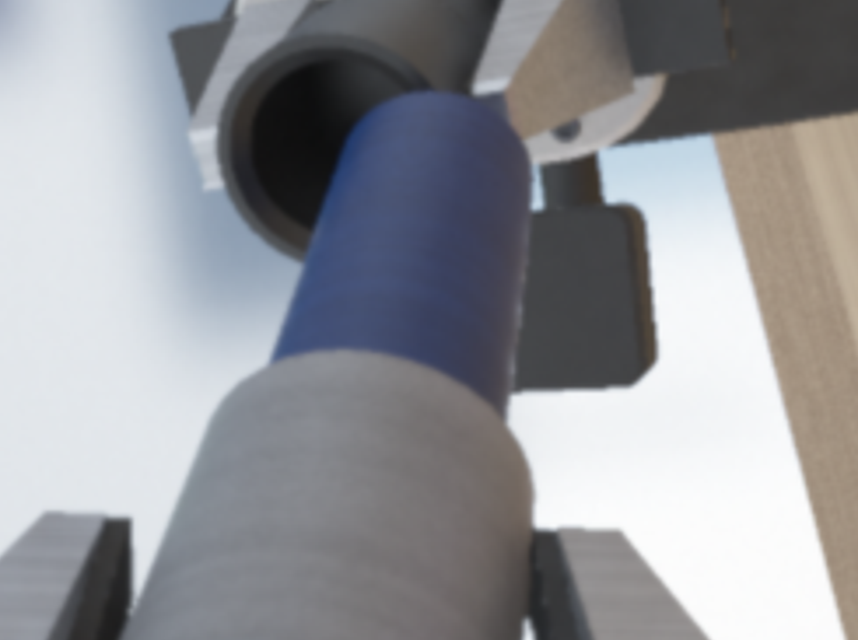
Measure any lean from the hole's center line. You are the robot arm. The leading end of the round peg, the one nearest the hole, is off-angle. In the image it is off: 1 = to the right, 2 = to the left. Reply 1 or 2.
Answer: 2
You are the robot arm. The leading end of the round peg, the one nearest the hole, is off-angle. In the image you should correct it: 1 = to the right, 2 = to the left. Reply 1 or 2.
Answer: 1
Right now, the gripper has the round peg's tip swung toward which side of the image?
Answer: Left
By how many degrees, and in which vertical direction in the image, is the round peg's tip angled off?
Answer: 12° up
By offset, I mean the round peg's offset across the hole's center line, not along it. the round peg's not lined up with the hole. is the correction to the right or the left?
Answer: to the left
